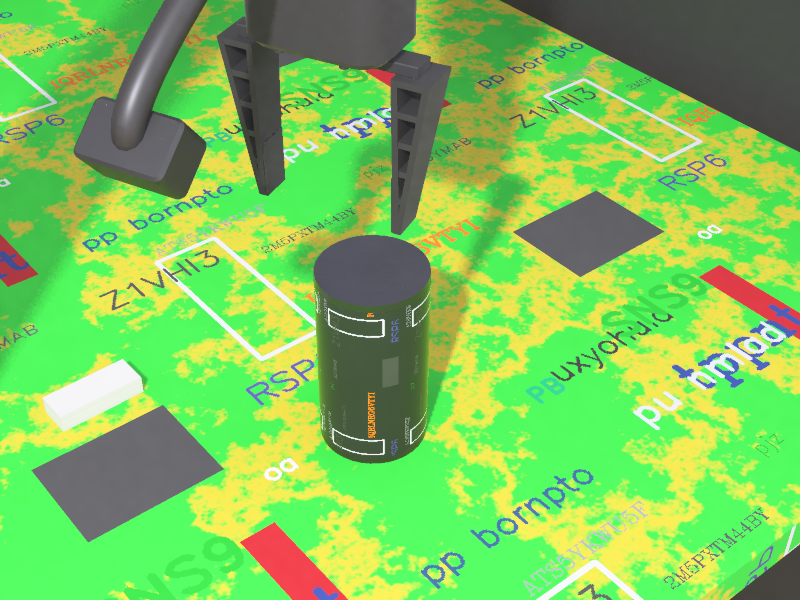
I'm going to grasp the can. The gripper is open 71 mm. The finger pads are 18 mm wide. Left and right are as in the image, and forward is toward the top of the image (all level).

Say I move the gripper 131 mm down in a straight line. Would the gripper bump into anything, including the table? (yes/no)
no
